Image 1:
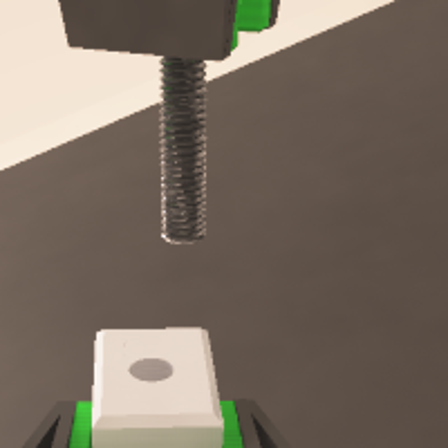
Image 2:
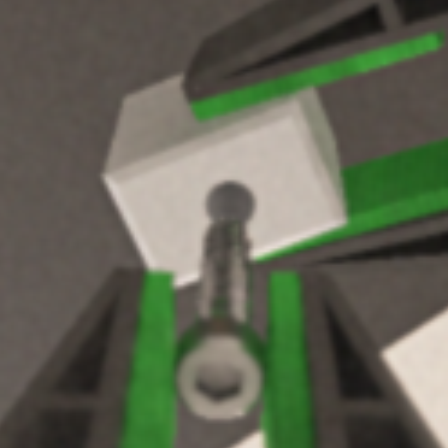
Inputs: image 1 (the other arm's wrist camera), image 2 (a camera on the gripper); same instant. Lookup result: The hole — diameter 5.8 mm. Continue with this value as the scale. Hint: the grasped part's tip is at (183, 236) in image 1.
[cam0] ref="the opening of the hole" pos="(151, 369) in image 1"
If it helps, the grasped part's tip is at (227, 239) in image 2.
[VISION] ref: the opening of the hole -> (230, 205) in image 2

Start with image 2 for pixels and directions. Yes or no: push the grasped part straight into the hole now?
No. Move the grasped part 4.1 mm to the far side. Then push it straight in.

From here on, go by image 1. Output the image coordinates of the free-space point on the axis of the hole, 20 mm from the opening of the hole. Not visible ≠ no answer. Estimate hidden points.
(150, 220)

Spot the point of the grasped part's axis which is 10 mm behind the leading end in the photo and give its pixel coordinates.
(183, 147)

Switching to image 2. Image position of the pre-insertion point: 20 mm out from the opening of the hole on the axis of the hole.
(227, 282)

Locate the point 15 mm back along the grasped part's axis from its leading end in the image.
(223, 311)

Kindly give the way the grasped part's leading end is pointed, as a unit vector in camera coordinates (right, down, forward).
[-0.01, -0.48, 0.88]

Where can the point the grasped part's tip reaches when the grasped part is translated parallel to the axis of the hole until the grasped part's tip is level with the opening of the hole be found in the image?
(230, 171)

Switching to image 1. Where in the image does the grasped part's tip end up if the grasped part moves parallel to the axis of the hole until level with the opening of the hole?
(181, 375)
